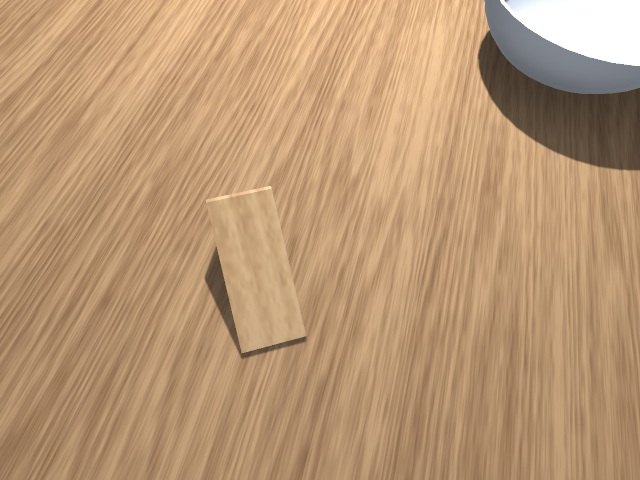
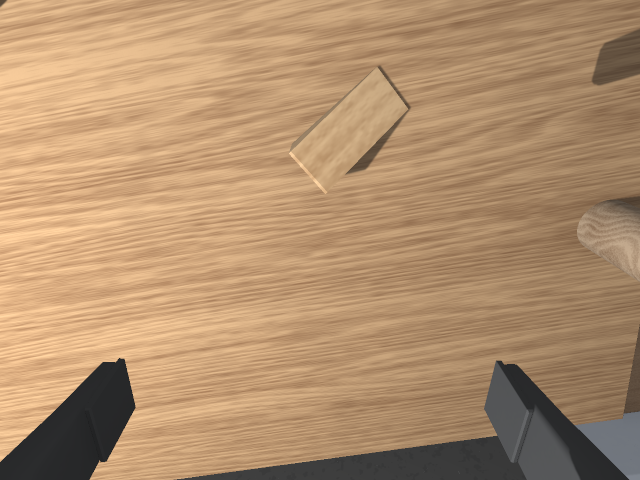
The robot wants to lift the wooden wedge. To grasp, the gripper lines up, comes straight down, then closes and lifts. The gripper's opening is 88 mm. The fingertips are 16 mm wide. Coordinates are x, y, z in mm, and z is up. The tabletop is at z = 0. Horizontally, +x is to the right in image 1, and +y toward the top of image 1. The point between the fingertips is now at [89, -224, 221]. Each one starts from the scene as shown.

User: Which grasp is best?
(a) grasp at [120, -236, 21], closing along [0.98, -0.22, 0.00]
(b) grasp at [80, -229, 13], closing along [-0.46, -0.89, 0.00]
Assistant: (a)
